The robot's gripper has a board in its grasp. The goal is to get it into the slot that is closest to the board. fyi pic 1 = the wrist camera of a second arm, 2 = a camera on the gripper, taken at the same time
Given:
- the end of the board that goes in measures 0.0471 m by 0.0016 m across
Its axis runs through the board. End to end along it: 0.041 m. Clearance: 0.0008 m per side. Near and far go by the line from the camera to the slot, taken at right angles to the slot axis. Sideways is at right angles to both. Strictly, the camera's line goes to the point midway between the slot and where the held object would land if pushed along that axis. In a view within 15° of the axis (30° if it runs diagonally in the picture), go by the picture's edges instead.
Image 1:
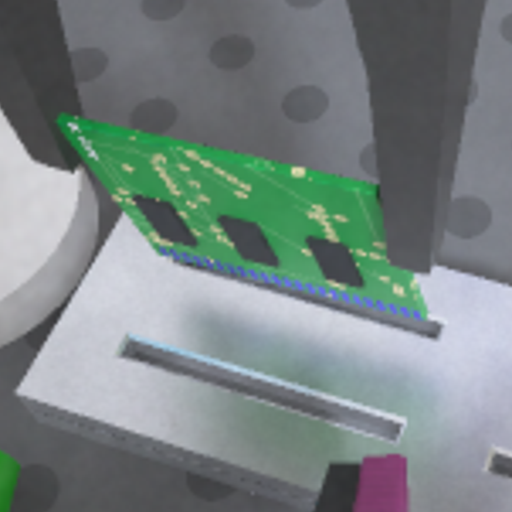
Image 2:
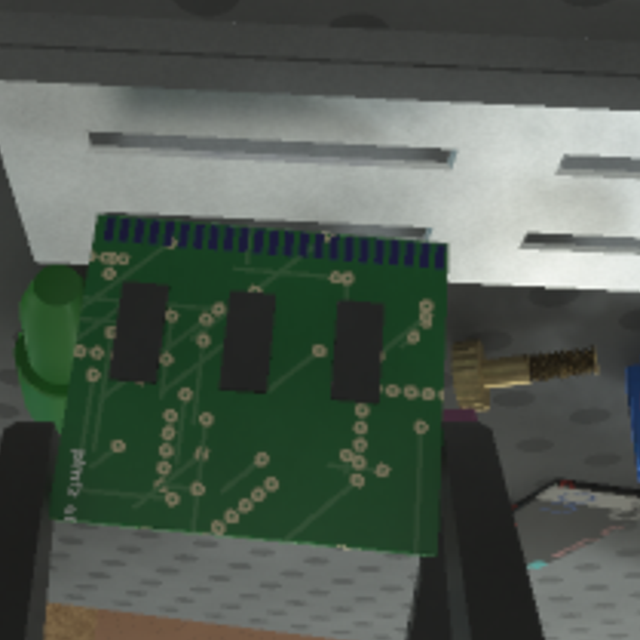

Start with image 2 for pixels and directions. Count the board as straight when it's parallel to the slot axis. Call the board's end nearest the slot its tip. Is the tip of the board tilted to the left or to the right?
The tip is tilted to the right.

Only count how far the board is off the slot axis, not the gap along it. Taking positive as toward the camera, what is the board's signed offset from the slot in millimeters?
-4 mm

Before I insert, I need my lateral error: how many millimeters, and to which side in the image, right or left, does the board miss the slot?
1 mm, right

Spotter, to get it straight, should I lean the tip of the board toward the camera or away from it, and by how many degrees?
Away from the camera, 6.0°
